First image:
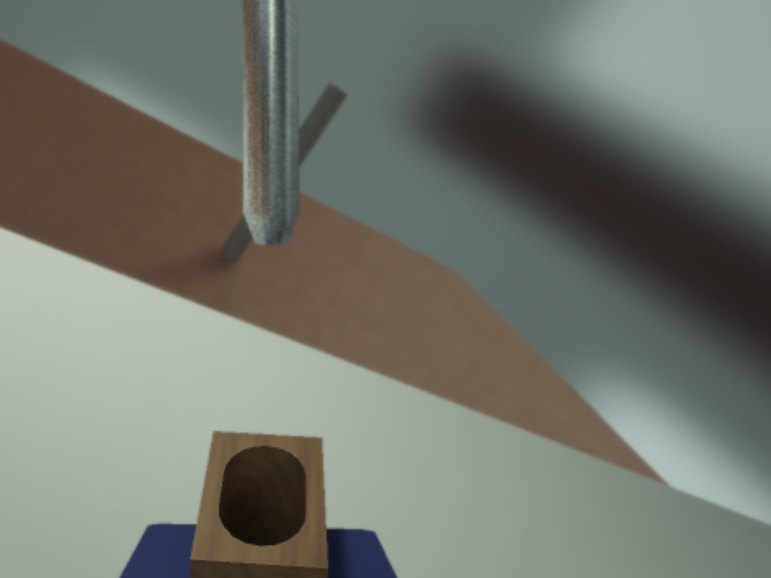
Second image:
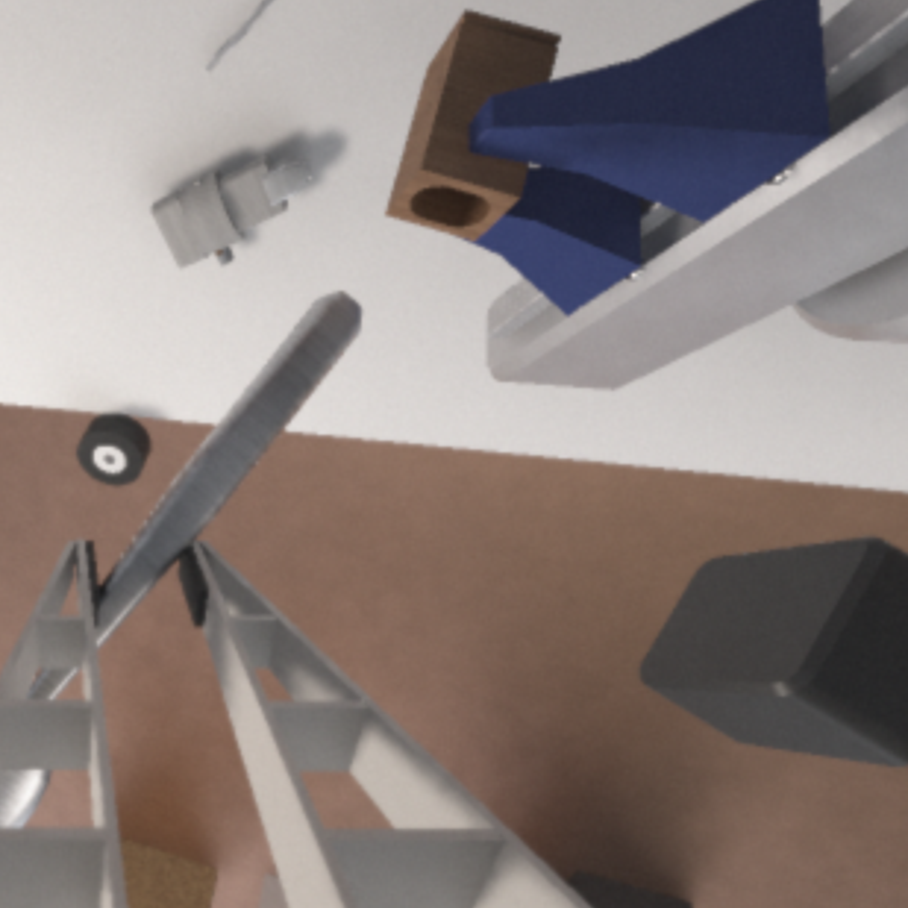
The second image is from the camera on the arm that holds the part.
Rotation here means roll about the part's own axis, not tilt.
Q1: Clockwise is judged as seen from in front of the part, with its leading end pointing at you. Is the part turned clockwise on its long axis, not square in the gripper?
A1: No

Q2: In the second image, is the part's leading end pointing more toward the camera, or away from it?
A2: Away
